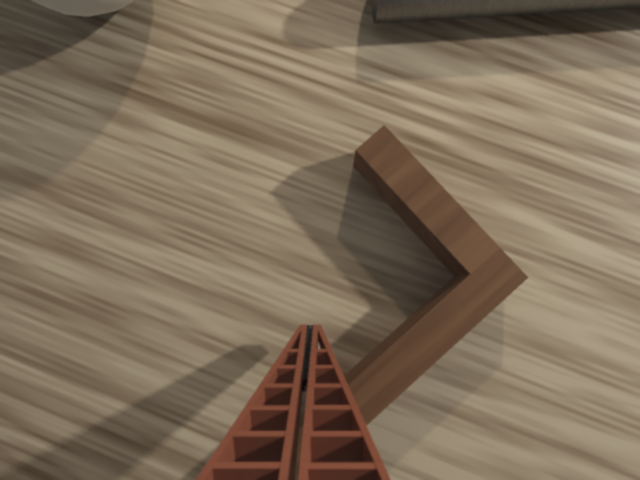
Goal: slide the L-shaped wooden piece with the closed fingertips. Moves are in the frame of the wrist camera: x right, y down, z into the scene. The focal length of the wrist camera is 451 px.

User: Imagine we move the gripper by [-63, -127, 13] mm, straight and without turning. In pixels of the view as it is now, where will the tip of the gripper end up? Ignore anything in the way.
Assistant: [160, 22]

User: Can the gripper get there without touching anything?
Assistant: Yes
